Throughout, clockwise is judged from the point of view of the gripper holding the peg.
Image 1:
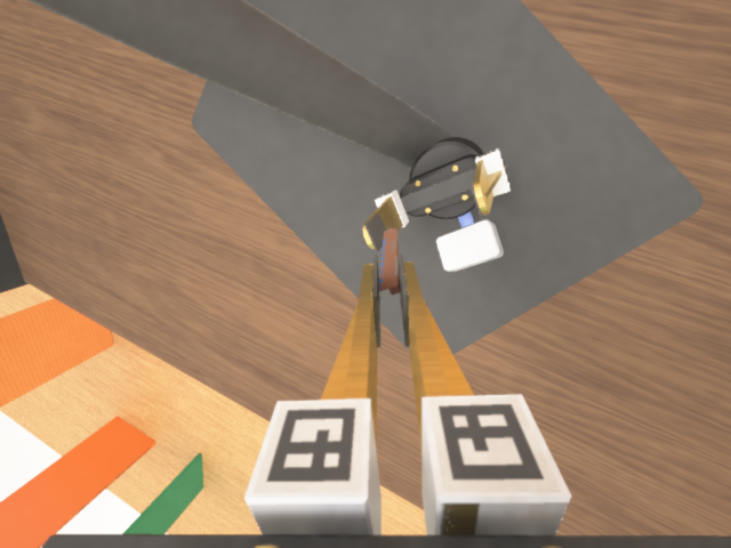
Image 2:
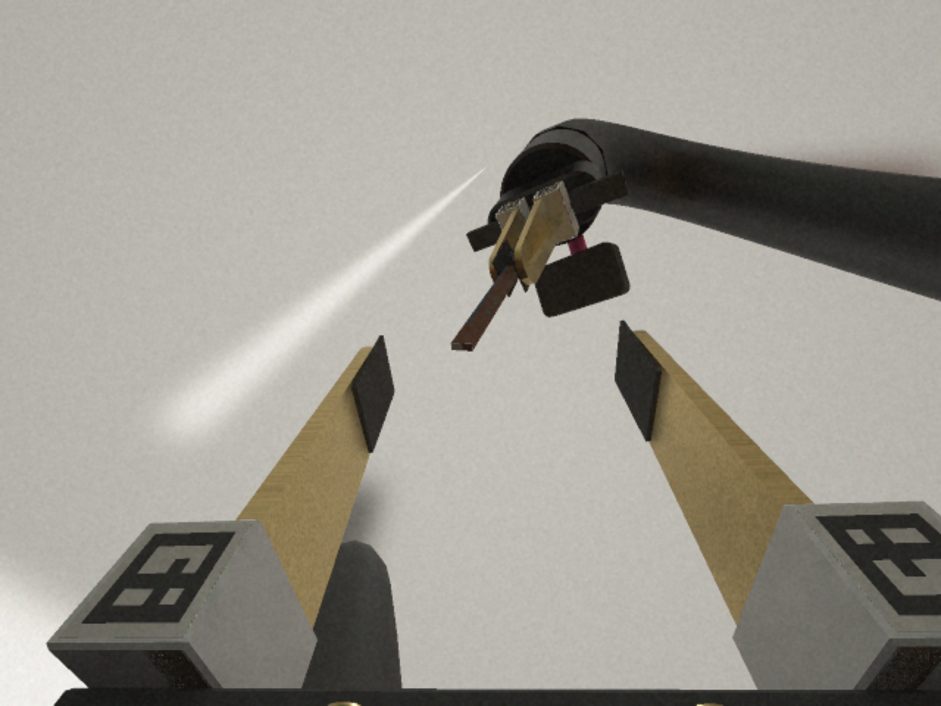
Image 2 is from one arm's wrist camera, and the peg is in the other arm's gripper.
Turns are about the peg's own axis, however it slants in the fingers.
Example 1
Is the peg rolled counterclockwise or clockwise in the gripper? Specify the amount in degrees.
19° counterclockwise
